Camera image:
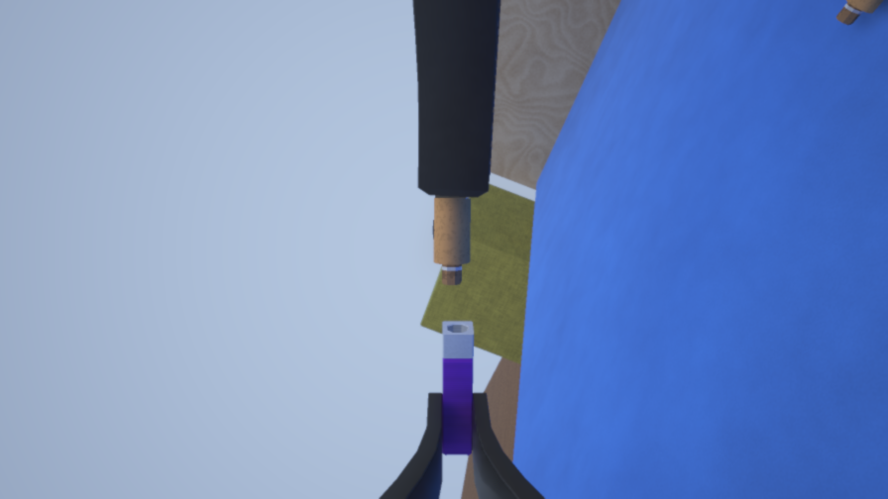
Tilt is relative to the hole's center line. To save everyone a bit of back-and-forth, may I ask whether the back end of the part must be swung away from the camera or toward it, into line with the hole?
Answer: Toward
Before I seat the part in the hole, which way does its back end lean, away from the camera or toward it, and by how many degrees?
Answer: Away from the camera, by 12 degrees.
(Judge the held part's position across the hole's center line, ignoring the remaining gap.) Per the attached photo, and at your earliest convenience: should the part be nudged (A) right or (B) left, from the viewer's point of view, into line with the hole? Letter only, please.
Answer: A
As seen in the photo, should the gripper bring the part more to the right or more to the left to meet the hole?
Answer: It should bring it more to the right.
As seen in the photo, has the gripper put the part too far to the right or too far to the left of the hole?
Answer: It has put it too far to the left.
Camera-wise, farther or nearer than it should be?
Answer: Farther
